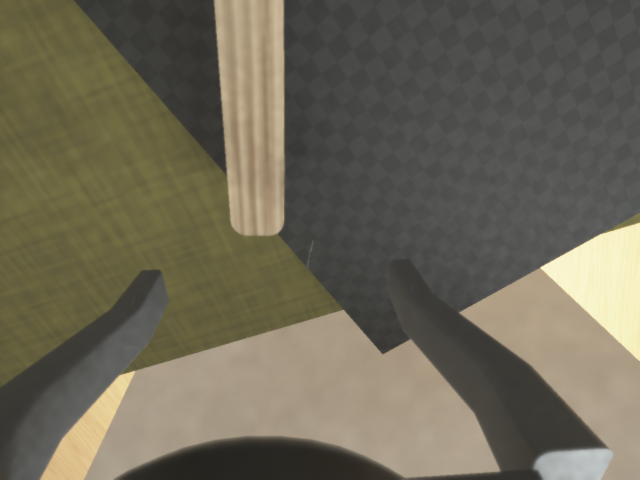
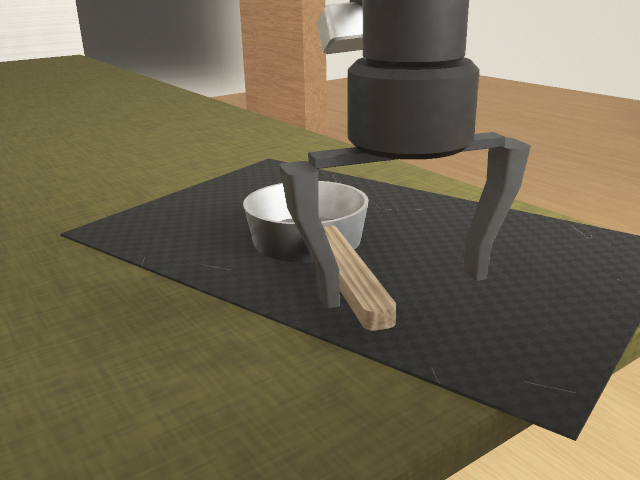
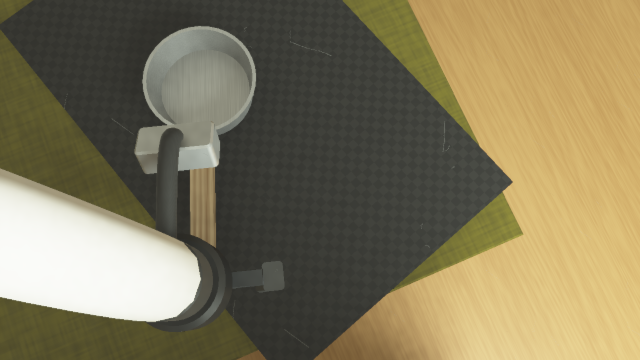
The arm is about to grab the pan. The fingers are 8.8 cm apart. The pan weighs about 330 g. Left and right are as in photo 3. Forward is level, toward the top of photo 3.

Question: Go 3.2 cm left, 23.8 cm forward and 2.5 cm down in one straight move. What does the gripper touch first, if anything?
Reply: The pan
